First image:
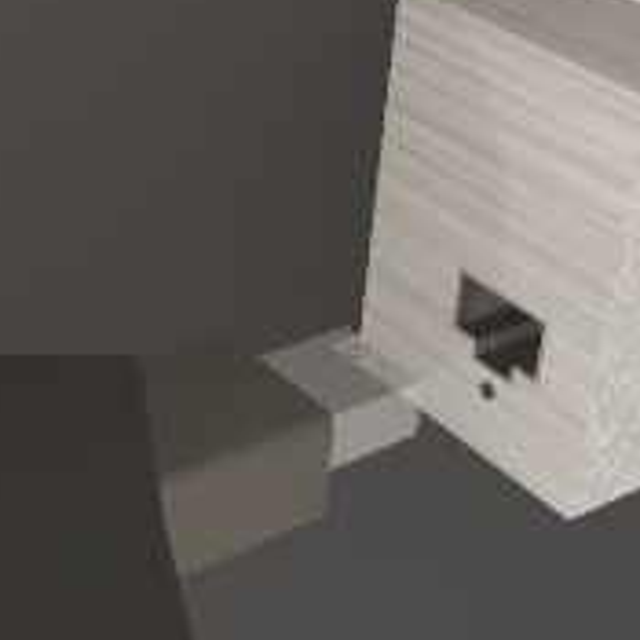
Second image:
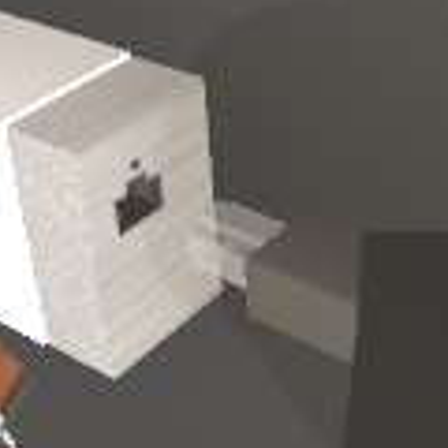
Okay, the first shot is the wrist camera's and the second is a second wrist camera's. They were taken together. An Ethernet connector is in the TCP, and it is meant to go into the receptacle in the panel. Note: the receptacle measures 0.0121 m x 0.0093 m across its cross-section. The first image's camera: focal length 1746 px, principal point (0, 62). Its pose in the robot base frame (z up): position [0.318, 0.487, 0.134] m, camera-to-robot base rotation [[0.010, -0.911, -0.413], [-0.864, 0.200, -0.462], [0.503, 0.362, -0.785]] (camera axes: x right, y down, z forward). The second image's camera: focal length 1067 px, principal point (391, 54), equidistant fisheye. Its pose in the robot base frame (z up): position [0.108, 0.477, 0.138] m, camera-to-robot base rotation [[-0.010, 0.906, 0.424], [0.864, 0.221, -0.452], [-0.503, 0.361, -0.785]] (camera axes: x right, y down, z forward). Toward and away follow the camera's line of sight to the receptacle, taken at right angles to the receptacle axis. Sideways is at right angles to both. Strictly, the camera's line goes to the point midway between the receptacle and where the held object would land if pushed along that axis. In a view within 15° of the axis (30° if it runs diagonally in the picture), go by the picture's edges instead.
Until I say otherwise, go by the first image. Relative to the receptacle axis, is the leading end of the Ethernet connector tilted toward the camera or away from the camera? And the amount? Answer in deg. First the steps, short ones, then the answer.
If it were straight, the Ethernet connector would be seen about 54° from end-on
It's seen about 52° from end-on
Its back end leans 54 - 52 = 2° toward the camera, so its leading end points away from the camera
So: away, 2°
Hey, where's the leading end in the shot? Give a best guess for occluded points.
(381, 378)
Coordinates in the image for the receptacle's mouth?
(498, 325)
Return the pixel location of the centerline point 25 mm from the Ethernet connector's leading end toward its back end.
(192, 451)
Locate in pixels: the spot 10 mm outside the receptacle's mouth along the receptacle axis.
(429, 350)
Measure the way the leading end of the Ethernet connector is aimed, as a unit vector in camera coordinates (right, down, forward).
[0.85, -0.19, 0.50]
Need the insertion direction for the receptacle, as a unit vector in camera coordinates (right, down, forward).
[0.86, -0.20, 0.46]
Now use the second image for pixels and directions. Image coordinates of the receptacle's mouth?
(139, 204)
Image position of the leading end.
(209, 231)
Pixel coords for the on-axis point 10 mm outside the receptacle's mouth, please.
(181, 221)
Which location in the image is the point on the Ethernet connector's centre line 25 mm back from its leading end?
(327, 283)
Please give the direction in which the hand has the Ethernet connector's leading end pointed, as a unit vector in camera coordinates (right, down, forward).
[-0.85, -0.25, 0.47]
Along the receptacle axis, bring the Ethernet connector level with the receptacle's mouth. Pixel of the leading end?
(136, 202)
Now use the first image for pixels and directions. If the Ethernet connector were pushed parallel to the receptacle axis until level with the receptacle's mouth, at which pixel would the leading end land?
(502, 334)
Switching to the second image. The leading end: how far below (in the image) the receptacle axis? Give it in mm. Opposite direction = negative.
-0.1
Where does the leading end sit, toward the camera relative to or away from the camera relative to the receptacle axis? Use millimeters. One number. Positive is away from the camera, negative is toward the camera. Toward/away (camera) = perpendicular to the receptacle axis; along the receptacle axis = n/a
-1.0
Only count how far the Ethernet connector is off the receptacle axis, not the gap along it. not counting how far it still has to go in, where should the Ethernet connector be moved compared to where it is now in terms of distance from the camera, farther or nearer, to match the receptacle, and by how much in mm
farther, 1.0 mm
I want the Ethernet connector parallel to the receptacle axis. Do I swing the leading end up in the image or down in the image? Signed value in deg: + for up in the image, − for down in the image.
-2
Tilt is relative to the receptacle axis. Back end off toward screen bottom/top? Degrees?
Toward screen bottom, 2°
